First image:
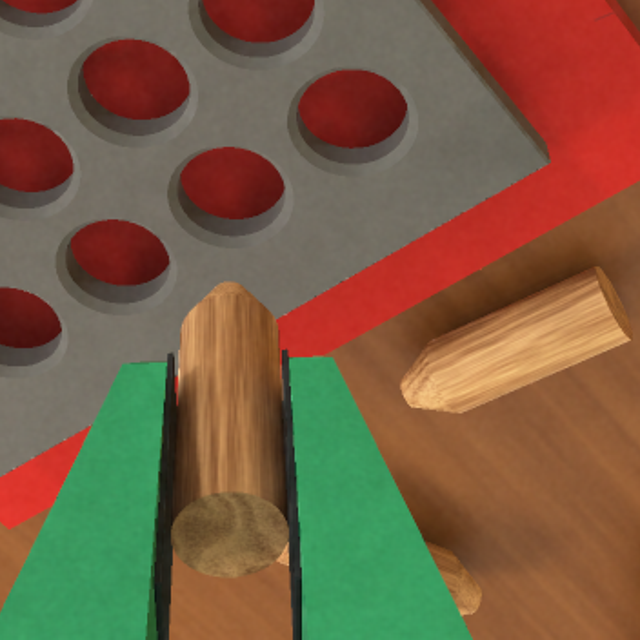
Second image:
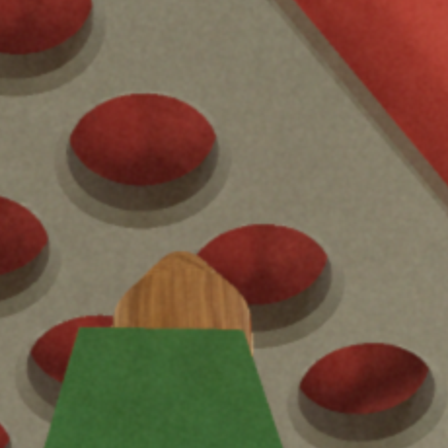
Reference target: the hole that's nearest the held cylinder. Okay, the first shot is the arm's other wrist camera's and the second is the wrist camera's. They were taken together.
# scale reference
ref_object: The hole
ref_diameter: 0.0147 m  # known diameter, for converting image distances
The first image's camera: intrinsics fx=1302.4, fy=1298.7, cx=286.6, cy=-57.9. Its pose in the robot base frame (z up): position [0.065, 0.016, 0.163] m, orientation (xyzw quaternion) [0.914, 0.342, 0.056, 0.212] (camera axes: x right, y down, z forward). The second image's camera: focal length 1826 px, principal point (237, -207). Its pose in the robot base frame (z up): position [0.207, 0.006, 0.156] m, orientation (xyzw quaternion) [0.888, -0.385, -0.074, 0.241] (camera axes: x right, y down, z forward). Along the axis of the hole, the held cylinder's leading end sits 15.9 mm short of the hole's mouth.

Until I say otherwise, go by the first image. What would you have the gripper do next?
Swing the held cylinder's tail end 5 degrees left, pivoting on its tip. Move the held cylinder 2 mm left and 3 mm towards the camera. Then guide it straight in.
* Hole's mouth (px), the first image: (230, 197)
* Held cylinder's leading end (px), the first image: (229, 295)
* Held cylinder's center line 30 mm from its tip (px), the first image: (229, 486)
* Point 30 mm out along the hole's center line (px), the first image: (208, 357)
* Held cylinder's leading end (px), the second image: (180, 271)
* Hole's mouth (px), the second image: (143, 161)
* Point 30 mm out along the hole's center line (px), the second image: (146, 405)
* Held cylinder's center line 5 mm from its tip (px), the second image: (181, 309)
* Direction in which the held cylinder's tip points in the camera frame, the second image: [-0.04, -0.41, 0.91]
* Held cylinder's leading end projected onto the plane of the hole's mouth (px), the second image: (176, 152)
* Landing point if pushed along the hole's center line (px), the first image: (239, 216)

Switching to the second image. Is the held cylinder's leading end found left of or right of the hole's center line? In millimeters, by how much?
Right, 3 mm

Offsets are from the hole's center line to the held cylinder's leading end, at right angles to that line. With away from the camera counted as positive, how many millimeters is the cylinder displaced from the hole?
-1 mm

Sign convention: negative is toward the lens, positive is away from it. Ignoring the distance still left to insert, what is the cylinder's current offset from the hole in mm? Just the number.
-1
